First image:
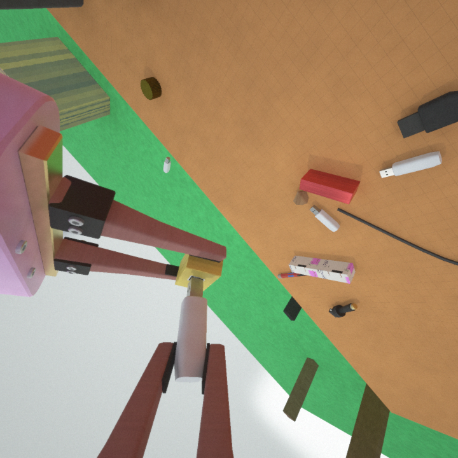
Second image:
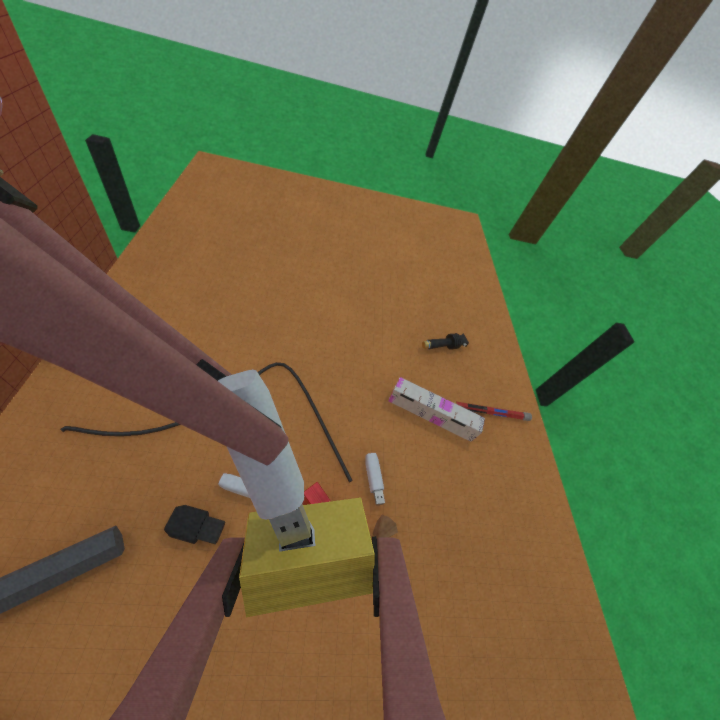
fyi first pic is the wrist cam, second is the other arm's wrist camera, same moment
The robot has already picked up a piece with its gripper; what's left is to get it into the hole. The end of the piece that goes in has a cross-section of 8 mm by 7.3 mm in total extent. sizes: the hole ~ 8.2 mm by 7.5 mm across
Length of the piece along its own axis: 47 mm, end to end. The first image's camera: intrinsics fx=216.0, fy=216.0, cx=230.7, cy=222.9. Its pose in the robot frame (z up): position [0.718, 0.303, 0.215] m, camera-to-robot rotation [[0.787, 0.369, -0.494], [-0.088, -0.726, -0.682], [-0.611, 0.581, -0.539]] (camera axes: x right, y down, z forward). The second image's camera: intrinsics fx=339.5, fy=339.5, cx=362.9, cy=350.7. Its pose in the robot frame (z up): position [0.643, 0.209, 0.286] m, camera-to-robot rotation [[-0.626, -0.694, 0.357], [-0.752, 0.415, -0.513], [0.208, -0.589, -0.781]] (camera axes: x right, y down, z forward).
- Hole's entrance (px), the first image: [196, 279]
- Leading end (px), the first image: [195, 281]
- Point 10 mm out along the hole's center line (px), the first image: [192, 296]
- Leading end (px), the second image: [296, 531]
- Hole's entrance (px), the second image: [297, 534]
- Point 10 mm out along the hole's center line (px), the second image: [295, 507]
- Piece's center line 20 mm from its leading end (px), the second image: [272, 474]
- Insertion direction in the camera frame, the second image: [-0.02, 0.92, 0.38]
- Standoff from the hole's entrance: 1.2 mm
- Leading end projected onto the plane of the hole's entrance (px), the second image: [296, 534]
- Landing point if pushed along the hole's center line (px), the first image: [196, 279]
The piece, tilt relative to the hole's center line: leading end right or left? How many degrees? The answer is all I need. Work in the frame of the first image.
6.8° left
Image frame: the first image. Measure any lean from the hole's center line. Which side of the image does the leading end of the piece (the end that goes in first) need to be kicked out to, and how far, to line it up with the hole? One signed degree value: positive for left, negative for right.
-6.8°
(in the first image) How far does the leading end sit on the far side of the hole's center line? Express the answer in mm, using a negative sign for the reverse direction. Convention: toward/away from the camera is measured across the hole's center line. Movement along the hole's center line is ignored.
-0.1
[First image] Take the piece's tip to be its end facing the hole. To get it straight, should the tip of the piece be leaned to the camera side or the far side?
Lean it 13.3° to the camera side.
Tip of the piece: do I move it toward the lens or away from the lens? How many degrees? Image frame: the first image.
Toward the lens, 13.3°
